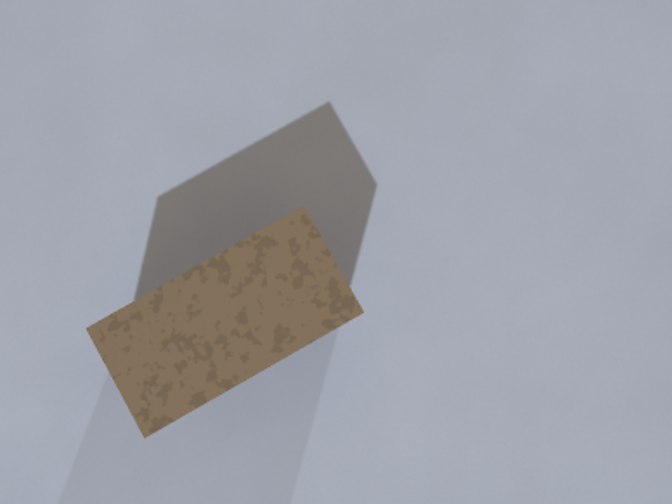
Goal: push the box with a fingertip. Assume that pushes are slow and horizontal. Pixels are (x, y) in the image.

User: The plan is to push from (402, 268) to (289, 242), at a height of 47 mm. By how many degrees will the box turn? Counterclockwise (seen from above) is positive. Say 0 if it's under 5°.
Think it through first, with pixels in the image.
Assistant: In the image, it goes mostly left.
The center of mass is at (232, 312). Projected to the push's height, it's at (227, 317).
The push's line passes above the center of mass.
Pushing left, above the center of mass, turns it counterclockwise.
Answer: 21
